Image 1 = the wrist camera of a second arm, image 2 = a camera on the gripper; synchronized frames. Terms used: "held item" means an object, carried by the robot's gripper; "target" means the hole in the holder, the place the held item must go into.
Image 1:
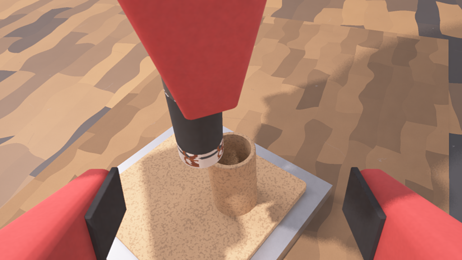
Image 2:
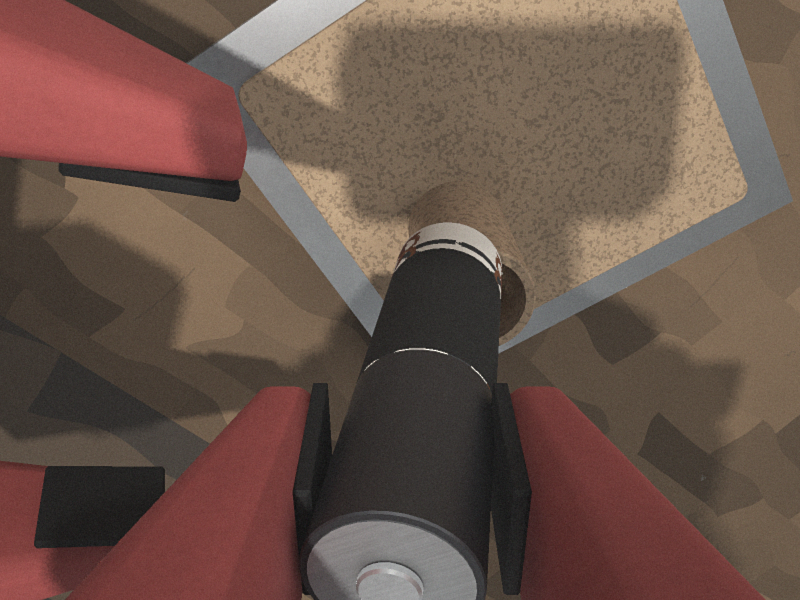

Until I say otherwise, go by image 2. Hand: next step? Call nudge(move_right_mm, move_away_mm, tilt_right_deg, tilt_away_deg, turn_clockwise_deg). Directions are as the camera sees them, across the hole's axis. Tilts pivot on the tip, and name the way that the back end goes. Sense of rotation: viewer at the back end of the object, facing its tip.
nudge(3.5, 15.3, 11, 2, 0)
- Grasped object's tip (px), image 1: [201, 149]
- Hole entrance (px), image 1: [230, 149]
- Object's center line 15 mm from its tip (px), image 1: [198, 127]
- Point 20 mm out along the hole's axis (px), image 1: [226, 116]
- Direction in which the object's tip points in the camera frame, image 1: [0.00, 0.60, 0.80]
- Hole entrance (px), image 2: [477, 303]
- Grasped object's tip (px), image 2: [449, 269]
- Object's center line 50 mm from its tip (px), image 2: [411, 472]
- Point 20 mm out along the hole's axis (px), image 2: [493, 359]
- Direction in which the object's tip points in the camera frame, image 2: [0.14, -0.50, 0.86]
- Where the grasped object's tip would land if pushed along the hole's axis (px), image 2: [442, 240]
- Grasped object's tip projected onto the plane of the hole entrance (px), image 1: [205, 169]
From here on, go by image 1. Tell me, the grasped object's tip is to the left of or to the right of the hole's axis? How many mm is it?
Left, 12.4 mm
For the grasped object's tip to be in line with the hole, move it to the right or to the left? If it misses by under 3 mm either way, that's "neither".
Right
